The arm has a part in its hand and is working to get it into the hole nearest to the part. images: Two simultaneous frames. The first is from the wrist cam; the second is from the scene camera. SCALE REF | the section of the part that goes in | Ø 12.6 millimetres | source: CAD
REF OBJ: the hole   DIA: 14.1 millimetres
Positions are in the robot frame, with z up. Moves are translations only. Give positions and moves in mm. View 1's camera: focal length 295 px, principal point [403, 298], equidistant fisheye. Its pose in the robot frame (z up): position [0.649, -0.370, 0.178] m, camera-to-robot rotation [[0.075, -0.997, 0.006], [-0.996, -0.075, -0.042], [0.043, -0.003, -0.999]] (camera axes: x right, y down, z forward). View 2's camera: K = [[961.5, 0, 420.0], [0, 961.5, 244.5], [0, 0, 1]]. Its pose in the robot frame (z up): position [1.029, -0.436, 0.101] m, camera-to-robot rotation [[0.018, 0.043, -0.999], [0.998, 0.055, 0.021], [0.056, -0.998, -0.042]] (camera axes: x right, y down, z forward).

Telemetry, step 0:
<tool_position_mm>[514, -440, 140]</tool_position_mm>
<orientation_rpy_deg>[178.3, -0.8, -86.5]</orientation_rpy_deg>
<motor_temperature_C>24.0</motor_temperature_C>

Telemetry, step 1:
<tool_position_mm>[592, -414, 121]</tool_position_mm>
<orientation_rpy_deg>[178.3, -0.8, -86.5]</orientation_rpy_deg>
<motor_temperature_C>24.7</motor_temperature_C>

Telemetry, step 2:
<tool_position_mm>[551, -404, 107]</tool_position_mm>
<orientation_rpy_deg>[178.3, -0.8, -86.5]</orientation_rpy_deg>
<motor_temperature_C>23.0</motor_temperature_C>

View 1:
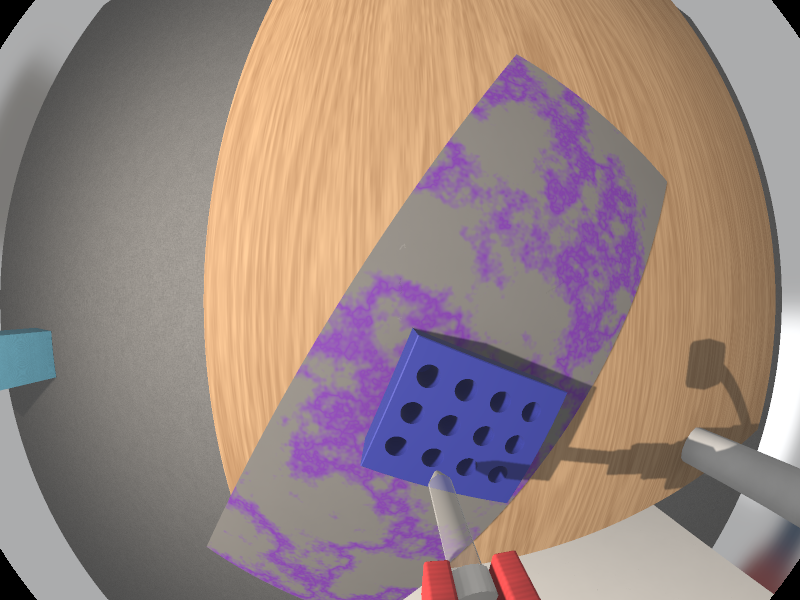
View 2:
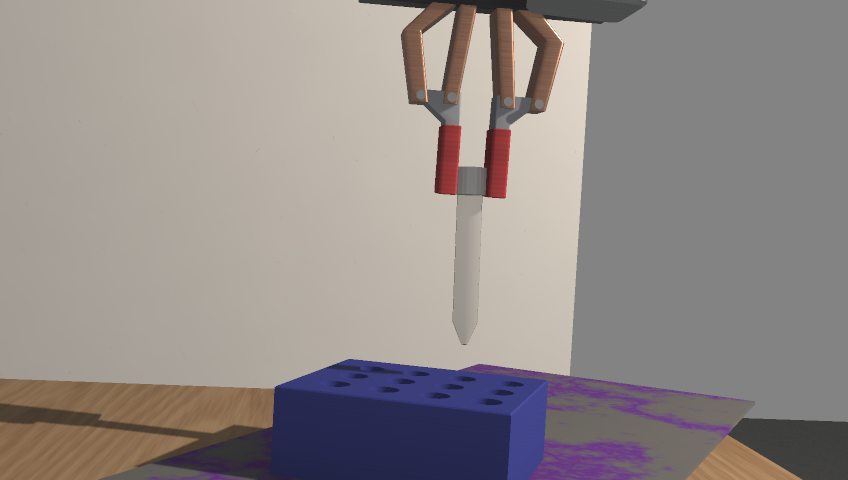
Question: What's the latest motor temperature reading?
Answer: 23.0 C
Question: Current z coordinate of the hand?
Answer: 107 mm
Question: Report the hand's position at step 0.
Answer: [514, -440, 140]
